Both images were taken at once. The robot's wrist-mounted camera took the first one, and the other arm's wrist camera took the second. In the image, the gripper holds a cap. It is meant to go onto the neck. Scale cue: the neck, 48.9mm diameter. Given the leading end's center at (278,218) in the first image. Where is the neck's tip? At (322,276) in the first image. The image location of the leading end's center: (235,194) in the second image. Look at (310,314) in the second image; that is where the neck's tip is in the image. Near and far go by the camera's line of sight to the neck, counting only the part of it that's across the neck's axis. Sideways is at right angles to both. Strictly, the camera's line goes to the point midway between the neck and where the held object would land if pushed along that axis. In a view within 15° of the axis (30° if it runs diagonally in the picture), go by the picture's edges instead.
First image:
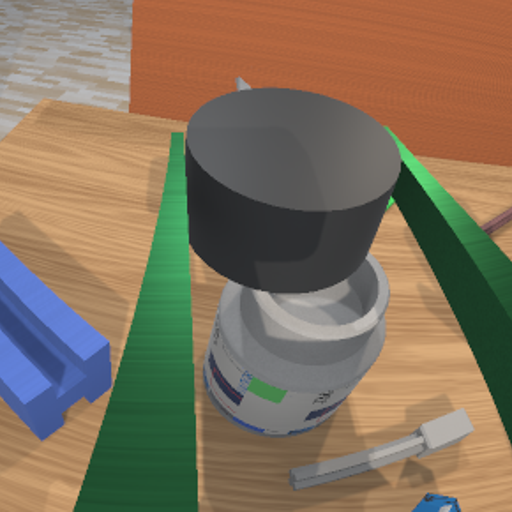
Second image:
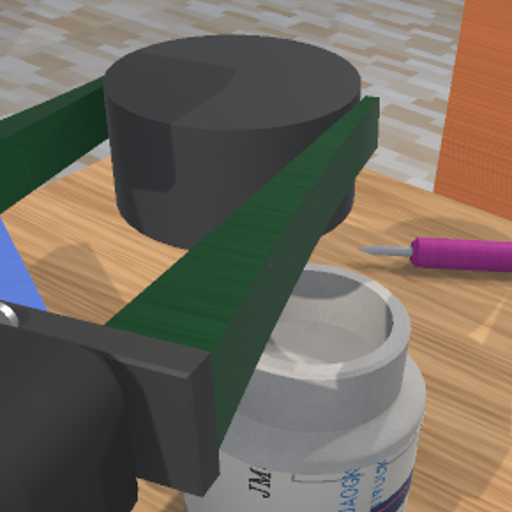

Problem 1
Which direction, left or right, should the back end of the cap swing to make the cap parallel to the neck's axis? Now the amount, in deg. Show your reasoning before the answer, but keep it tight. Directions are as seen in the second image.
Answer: Leading end at (235,194)
20 mm back along its center line: (233,109)
If it were straight, that would be at (237,110)
The difference has a component of 4.0 px left
At about 4.65 px/mm, that's 4.0 / 4.65 = 0.9 mm
Its back end leans asin(0.9 / 20) = 3° that way, so its leading end points right
Final answer: right, 3 degrees
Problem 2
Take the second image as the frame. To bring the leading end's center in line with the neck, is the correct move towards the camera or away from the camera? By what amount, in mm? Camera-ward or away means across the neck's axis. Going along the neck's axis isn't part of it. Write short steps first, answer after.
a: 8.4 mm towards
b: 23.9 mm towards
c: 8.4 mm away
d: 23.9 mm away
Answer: The second image: leading end at (235,194), neck at (310,314)
The first image: leading end at (278,218), neck at (322,276)
Let g be the gap along the axis, d the offset away from the second image's camera, and s the offset to the right in the second image
s ≈ -18.9 mm
In the second image it looks 25.7 mm out along the axis: 0.83 g + 0.56 d + 0.03 s = 25.7
In the first image it looks -17.7 mm across the axis (right is positive): -0.82 d + 0.57 s = -17.7
Solving: g = 25.9 mm, d = 8.4 mm
Final answer: a
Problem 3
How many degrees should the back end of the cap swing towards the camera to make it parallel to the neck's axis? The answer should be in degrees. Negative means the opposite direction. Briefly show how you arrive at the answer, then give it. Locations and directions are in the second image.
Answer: If it were straight, the cap would be seen about 63° from end-on
It's seen about 63° from end-on
Its back end leans 63 - 63 = 0°
Final answer: 0
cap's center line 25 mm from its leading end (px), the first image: (294,144)
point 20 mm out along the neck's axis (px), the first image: (340,233)
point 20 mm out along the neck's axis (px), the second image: (316,241)
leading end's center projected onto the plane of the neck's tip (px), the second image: (233,290)
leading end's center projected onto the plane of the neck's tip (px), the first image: (260,278)
